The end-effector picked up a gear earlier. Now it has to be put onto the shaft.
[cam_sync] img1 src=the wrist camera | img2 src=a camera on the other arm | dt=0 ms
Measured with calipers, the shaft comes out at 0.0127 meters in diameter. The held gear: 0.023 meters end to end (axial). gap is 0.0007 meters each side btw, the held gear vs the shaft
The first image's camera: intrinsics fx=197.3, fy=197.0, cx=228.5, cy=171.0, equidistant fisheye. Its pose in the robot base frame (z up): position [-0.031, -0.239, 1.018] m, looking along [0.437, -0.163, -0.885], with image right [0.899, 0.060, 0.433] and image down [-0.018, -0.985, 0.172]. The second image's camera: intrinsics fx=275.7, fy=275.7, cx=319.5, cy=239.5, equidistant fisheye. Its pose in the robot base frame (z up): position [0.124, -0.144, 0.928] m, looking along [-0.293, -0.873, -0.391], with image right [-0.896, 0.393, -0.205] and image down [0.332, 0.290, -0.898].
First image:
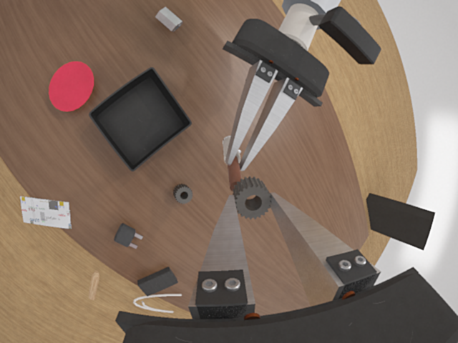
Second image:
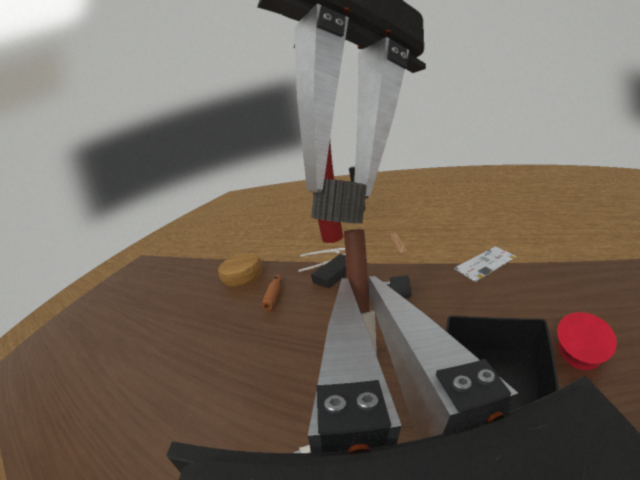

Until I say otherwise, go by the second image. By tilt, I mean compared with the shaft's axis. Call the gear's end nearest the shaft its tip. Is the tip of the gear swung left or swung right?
It's swung left.
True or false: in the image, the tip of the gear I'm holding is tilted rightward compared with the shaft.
False
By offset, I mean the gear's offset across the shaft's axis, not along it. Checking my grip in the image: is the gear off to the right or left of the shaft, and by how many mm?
Left, 10 mm
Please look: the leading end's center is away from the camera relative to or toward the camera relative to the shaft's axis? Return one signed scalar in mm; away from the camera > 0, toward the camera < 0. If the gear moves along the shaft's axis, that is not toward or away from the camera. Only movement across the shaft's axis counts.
-5
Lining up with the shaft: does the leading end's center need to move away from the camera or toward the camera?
away
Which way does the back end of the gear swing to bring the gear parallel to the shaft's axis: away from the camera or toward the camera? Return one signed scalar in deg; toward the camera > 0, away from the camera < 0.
-14
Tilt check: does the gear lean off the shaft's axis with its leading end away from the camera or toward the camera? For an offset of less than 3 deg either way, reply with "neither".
away
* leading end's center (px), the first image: (249, 192)
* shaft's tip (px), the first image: (236, 187)
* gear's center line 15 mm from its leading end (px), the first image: (252, 199)
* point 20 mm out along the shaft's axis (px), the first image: (238, 201)
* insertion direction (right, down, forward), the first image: [-0.06, -0.57, 0.82]
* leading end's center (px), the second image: (336, 220)
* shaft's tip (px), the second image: (354, 230)
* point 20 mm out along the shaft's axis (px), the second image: (351, 199)
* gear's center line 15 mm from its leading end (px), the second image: (339, 195)
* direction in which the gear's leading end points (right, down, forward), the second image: [-0.10, 0.99, 0.13]
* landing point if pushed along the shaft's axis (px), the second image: (337, 230)
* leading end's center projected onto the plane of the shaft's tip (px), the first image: (248, 187)
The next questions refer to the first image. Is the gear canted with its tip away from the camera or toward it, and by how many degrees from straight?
Tip away from the camera, 17°
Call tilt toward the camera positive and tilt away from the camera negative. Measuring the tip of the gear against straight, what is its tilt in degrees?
-17°
